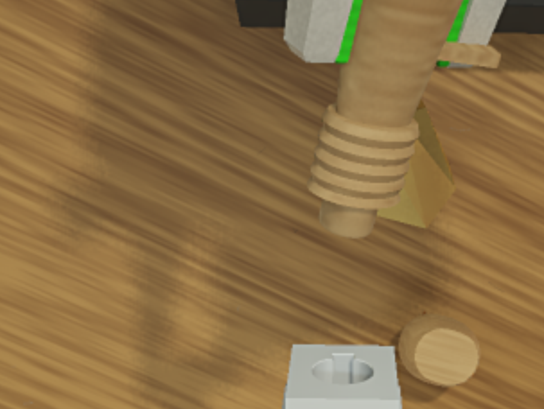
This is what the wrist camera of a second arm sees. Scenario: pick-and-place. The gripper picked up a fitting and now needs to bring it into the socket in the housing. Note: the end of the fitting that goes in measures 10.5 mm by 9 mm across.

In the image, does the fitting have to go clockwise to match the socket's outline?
Yes.
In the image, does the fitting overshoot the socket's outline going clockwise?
No.
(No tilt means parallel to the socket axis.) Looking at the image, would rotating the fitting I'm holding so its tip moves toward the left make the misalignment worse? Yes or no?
Yes
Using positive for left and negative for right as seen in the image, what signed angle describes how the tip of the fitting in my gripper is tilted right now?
12°
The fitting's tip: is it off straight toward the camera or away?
Away, by 10°.
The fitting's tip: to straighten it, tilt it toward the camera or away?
Toward, by 10°.
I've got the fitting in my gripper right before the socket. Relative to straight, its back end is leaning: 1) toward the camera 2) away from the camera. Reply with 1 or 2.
1
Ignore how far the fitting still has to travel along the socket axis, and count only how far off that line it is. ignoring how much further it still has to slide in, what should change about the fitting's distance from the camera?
make it closer
